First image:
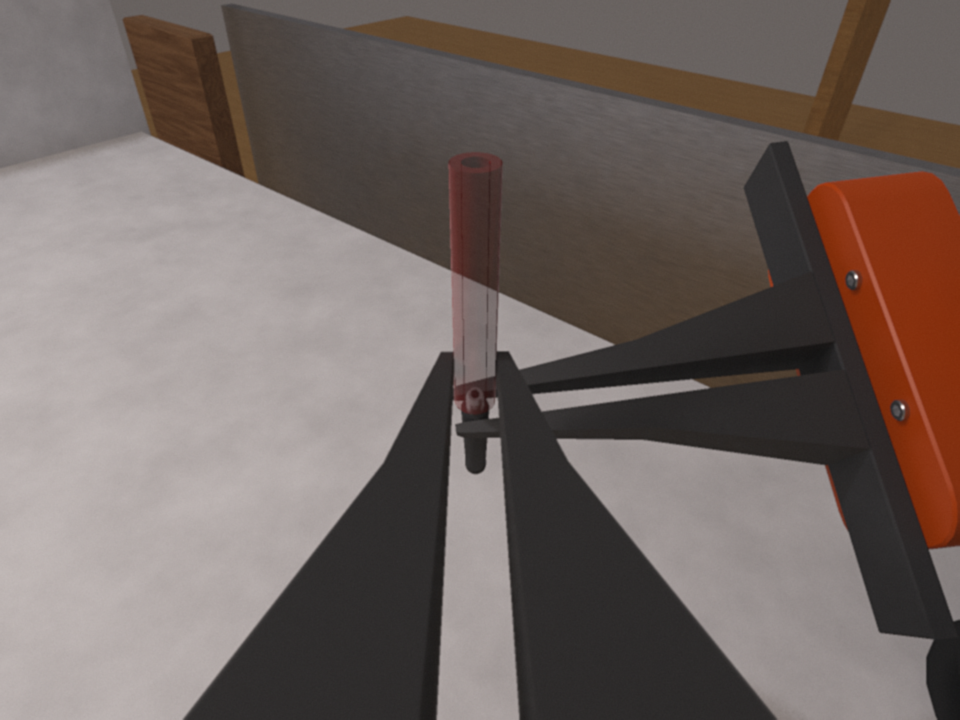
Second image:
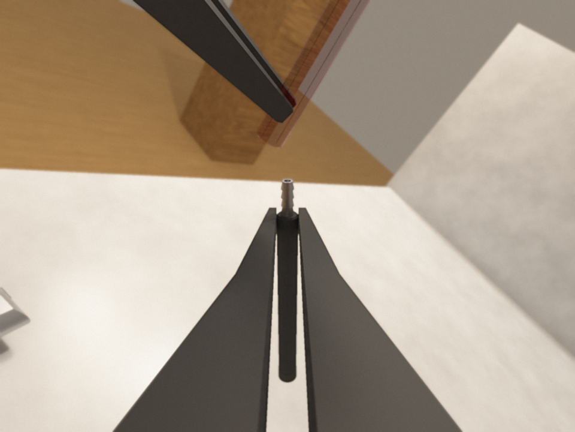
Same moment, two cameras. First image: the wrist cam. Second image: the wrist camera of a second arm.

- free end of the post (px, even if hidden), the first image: [475, 394]
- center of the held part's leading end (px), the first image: [474, 401]
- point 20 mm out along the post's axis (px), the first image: [474, 366]
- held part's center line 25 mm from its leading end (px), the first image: [475, 308]
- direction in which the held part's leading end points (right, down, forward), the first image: [-0.01, 0.78, 0.63]
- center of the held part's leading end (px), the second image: [269, 139]
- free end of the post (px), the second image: [287, 180]
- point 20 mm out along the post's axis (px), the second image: [287, 118]
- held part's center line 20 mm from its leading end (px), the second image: [302, 81]
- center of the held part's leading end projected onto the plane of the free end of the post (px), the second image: [269, 180]
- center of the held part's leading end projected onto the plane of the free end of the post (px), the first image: [475, 416]
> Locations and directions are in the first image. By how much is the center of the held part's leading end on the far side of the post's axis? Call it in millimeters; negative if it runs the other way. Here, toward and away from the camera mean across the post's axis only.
-5.8
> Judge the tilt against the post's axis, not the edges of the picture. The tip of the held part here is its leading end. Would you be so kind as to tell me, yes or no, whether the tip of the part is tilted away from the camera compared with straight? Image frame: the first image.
No
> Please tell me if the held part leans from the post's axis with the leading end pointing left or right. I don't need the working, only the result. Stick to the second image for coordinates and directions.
left
